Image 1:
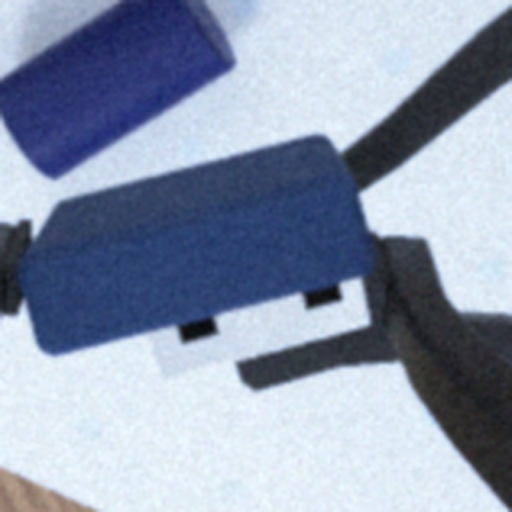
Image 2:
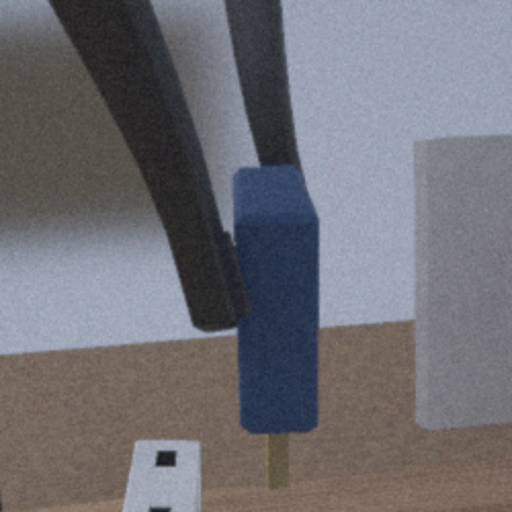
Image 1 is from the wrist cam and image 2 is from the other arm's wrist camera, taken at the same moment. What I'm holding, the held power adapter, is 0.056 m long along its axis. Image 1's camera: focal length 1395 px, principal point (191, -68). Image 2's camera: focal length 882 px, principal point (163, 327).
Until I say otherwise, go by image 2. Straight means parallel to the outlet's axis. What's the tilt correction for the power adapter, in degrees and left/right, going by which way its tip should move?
3° left
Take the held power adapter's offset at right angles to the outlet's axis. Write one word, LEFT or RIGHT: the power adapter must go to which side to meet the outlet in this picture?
LEFT
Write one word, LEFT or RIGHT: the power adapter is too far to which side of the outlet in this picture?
RIGHT
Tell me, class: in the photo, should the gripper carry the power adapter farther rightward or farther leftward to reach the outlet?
It should carry it farther leftward.
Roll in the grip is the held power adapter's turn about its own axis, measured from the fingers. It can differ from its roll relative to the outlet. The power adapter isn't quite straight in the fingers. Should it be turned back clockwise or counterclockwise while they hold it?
It should be turned back clockwise, 17 degrees.
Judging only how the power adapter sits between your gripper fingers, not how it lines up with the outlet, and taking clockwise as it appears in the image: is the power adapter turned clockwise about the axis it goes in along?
No
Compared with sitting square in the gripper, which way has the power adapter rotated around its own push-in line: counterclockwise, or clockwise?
It has rotated counterclockwise, by 17 degrees.
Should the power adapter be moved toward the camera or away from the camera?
toward the camera
